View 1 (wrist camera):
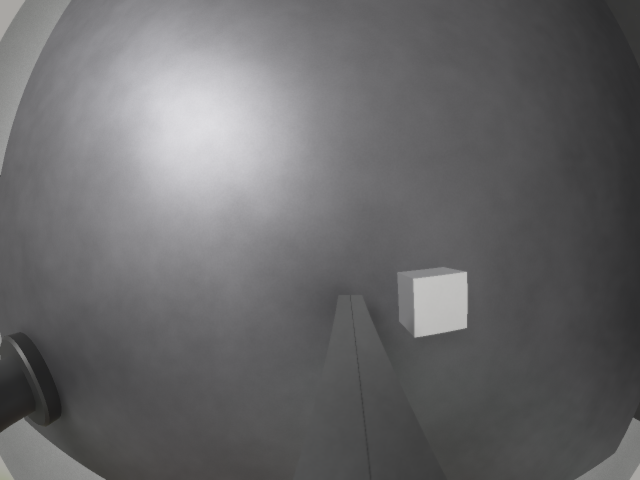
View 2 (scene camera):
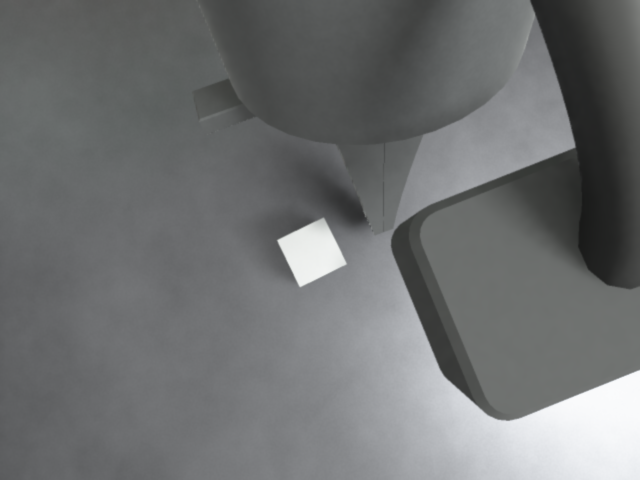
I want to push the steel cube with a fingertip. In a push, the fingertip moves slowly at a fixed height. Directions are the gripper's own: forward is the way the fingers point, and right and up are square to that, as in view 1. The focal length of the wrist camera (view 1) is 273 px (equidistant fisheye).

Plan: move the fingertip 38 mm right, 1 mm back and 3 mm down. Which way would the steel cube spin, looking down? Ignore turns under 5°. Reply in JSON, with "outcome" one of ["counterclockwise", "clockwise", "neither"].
{"outcome": "counterclockwise"}
